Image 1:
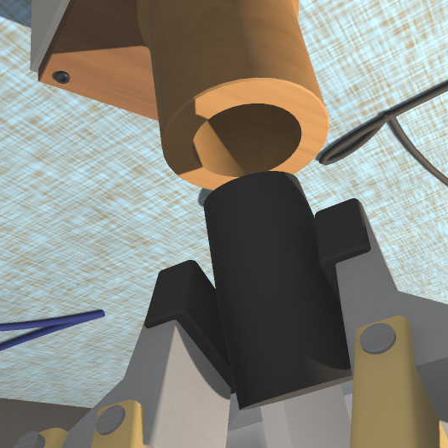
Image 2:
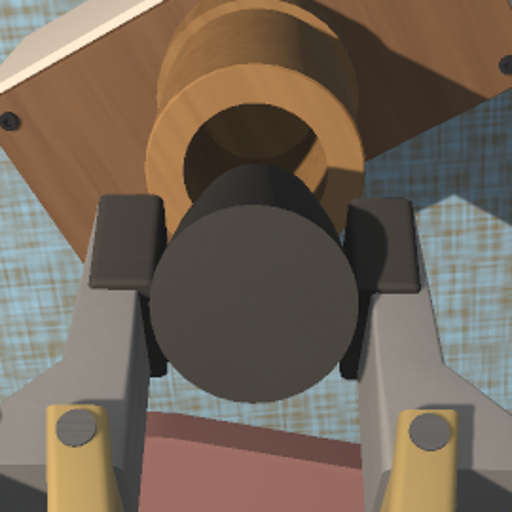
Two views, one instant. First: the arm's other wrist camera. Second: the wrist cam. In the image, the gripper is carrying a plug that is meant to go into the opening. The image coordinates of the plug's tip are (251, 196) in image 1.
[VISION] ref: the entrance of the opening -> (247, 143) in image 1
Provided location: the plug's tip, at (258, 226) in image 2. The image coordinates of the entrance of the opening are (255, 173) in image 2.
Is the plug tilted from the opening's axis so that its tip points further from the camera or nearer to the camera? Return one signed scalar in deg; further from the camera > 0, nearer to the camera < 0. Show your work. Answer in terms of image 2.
Tip at (258, 226)
30 mm back along its center line: (255, 281)
If it were straight, that would be at (256, 318)
The difference has a component of 35.0 px nearer to the camera
At about 6.58 px/mm, that's 35.0 / 6.58 = 5.3 mm
Its back end leans asin(5.3 / 30) = 10° that way, so its tip points further from the camera
=> 10
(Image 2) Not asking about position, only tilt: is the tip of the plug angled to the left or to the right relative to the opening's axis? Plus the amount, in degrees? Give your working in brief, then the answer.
Tip at (258, 226)
30 mm back along its center line: (255, 281)
If it were straight, that would be at (256, 318)
The difference has a component of 1.8 px to the left
At about 7.48 px/mm, that's 1.8 / 7.48 = 0.2 mm
Its back end leans asin(0.2 / 30) = 0° that way
=> 0 deg
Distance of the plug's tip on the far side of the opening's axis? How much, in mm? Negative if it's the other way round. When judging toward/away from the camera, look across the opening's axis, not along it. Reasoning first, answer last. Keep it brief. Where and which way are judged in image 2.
Image 2: tip at (258, 226), opening at (255, 173)
Image 1: tip at (251, 196), opening at (247, 143)
Let g be the gap along the axis, d the offset away from image 2's camera, and s the offset to the right in image 2
s ≈ 0.7 mm
In image 2 it looks 8.6 mm out along the axis: 0.36 g + 0.93 d - 0.01 s = 8.6
In image 1 it looks 10.7 mm out along the axis: 0.78 g - 0.6 d + 0.18 s = 10.7
Solving: g = 15.9 mm, d = 3.1 mm
=> 3.1
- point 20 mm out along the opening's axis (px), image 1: (264, 217)
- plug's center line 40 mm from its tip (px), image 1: (305, 387)
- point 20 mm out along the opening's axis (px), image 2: (253, 219)
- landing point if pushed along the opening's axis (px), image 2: (259, 189)
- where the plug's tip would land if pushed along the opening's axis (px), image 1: (239, 137)
